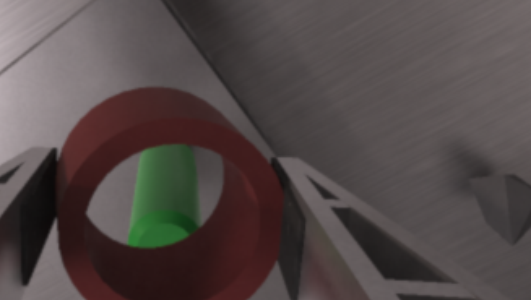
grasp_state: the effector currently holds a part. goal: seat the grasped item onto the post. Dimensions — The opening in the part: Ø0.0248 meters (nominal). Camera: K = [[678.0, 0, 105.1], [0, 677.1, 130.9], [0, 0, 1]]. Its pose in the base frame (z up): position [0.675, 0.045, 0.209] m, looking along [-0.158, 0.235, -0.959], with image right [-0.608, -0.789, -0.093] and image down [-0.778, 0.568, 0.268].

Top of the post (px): x=165, y=250
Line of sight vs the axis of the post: 25°
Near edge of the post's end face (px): x=167, y=223
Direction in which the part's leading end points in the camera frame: [-0.08, -0.27, 0.96]
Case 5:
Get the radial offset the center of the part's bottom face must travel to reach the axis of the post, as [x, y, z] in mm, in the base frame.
[-16.4, 9.1, 0.0]
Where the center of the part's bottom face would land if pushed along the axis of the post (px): x=153, y=157
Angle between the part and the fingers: 10°
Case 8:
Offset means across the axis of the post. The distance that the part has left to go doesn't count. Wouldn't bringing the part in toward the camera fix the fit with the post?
No
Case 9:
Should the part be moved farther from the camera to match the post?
Yes
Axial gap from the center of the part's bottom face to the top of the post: 12 mm
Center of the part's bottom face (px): x=151, y=180
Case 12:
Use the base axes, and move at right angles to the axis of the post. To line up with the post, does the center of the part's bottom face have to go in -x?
Yes
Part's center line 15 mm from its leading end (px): x=166, y=214
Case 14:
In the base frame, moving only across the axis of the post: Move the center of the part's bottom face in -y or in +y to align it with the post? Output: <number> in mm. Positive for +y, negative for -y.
9
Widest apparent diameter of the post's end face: 57 px
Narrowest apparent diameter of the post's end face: 52 px
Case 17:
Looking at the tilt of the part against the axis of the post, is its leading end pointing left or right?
Left
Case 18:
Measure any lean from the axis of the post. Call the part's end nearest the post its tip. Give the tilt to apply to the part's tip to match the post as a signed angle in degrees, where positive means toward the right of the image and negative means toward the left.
+10°
